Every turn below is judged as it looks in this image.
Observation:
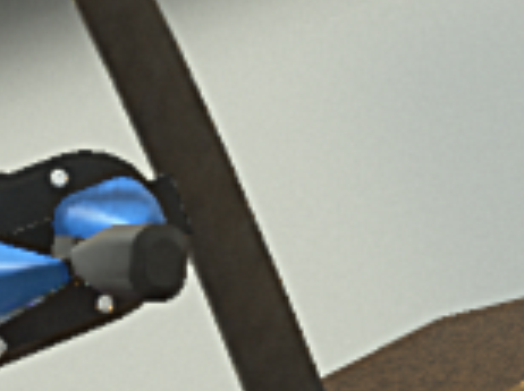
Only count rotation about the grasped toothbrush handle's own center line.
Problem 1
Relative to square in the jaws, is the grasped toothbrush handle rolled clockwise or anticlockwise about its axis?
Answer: clockwise
